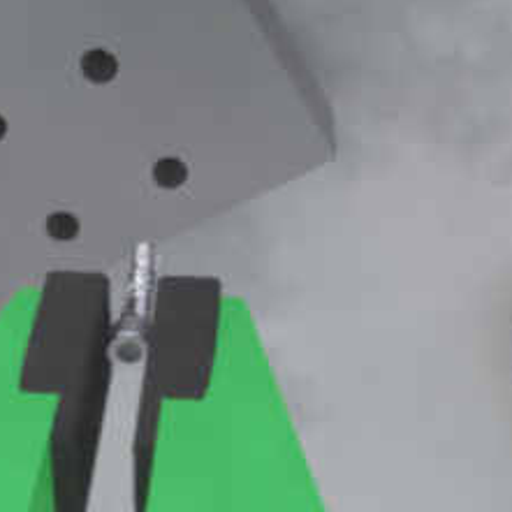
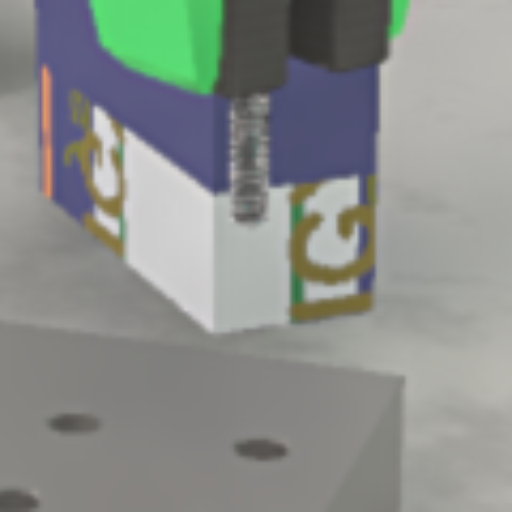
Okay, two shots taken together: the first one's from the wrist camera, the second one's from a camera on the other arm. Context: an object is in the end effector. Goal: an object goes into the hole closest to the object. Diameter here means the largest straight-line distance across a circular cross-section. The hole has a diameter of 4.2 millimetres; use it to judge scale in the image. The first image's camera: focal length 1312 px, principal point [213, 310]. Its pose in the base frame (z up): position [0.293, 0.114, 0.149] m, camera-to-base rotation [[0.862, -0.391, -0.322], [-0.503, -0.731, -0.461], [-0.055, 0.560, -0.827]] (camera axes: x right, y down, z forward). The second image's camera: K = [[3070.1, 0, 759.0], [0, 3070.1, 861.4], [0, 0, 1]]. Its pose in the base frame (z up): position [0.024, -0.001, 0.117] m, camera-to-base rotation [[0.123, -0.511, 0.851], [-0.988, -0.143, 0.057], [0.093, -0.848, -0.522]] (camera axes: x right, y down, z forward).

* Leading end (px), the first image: [146, 253]
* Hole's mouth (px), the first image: [169, 173]
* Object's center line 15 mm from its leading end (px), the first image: [132, 335]
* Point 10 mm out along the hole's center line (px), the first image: [162, 216]
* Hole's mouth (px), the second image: [261, 447]
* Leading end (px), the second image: [249, 221]
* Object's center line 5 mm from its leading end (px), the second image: [249, 158]
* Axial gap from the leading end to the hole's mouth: 19.0 mm
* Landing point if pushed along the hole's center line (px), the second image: [247, 448]
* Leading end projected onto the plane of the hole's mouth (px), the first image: [162, 168]
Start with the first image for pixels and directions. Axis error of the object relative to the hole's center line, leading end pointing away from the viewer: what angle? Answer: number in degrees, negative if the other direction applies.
0.1
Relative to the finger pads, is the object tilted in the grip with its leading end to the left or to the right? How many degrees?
0.0°
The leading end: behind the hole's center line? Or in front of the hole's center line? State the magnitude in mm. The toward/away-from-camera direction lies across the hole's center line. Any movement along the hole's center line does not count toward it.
In front, 0.5 mm
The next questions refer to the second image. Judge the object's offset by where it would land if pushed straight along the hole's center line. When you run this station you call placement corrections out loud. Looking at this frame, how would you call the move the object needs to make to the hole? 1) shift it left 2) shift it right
2
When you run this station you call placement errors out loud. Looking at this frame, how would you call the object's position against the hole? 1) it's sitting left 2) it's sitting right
1
